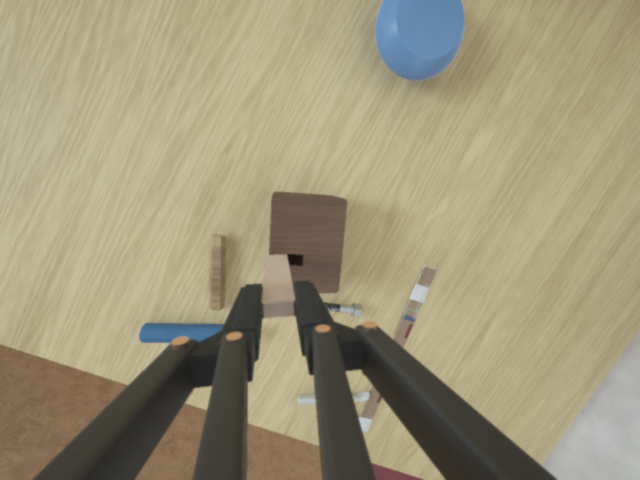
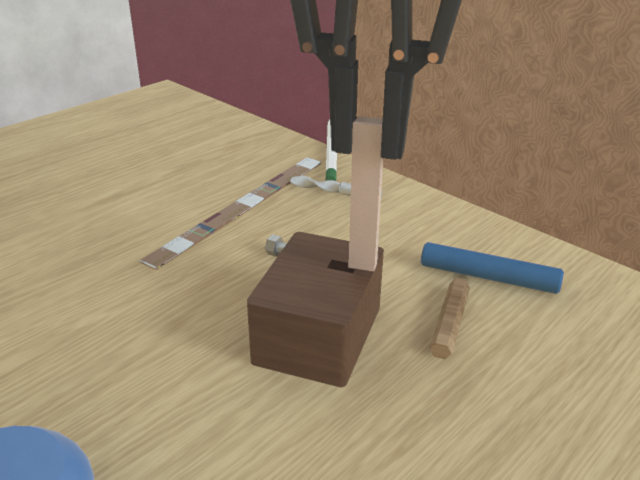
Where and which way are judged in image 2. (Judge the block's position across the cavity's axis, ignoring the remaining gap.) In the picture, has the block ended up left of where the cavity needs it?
No

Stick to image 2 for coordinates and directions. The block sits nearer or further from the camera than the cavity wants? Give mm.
Nearer, 3.9 mm.

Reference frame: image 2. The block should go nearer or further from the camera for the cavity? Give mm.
Further, 3.9 mm.
